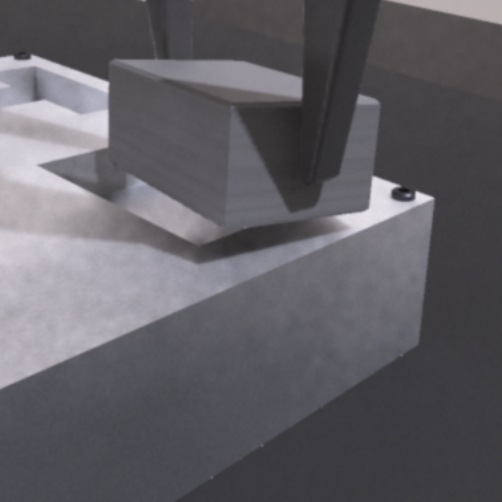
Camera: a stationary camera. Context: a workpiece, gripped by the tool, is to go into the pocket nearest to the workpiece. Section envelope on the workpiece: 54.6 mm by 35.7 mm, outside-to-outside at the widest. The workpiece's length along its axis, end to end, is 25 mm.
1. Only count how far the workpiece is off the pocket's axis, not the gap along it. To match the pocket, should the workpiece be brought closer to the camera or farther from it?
Farther
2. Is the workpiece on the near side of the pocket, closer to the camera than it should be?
Yes
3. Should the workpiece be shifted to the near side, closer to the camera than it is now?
No
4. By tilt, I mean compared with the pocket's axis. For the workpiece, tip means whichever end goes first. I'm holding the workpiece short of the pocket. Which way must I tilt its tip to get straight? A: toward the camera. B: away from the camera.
B
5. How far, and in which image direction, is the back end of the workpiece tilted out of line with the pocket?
3° to the right
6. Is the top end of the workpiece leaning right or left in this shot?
Right.
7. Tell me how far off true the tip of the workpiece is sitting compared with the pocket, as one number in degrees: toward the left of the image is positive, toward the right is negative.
3°
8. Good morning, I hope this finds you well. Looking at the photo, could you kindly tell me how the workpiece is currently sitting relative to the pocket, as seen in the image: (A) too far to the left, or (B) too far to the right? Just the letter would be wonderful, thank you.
B
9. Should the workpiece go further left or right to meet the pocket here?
left
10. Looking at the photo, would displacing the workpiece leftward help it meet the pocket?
Yes
